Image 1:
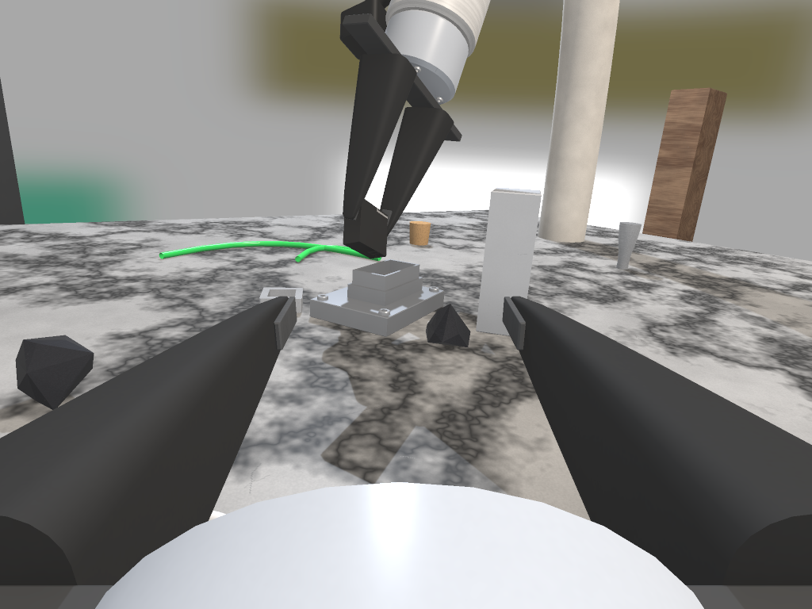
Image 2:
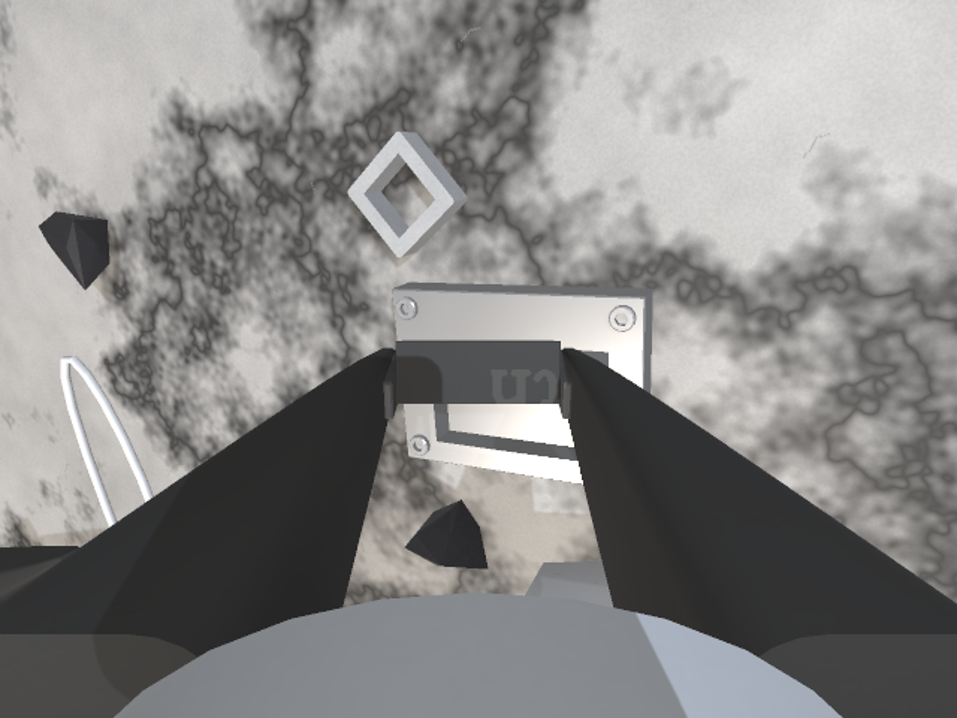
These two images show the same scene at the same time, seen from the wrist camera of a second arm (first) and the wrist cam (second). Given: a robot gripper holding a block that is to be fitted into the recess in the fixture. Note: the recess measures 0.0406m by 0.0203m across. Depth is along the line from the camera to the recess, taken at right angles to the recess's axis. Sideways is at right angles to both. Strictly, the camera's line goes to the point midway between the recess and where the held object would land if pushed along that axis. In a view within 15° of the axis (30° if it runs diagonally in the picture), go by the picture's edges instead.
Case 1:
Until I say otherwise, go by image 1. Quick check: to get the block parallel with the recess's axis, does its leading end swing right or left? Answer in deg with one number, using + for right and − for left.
0

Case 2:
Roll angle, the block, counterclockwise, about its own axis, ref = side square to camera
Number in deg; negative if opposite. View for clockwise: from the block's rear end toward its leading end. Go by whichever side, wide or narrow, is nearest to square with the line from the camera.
-34

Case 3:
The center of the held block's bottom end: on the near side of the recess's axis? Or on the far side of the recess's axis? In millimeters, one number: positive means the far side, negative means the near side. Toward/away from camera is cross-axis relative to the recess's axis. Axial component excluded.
7

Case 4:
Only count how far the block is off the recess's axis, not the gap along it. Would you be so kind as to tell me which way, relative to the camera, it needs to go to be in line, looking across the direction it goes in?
Toward the camera

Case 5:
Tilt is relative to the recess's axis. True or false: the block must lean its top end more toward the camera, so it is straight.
True

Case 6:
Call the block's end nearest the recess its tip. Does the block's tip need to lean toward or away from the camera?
It needs to lean away from the camera.

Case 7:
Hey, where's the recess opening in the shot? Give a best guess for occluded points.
(387, 267)

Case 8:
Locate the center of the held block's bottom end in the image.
(365, 250)

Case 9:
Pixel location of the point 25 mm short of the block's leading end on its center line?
(366, 214)

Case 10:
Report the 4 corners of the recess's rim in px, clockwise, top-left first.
(356, 269), (390, 259), (416, 264), (384, 275)

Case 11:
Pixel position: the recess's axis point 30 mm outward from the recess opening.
(389, 220)

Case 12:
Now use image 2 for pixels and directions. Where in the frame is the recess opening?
(501, 415)

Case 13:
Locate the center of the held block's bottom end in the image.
(478, 365)

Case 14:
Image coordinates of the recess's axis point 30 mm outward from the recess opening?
(450, 465)

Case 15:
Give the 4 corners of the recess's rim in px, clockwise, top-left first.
(430, 372), (576, 386), (577, 461), (436, 441)

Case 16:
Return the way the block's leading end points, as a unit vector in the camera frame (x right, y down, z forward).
[0.00, -0.03, 1.00]

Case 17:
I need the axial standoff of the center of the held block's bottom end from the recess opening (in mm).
9 mm

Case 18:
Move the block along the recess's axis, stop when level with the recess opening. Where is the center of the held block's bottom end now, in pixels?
(491, 355)

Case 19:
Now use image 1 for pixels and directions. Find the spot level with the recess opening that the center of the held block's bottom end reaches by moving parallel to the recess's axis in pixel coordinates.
(364, 263)

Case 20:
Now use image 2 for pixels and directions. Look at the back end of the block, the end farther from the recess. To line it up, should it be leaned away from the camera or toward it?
Away

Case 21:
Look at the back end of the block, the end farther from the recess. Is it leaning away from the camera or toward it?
Toward it
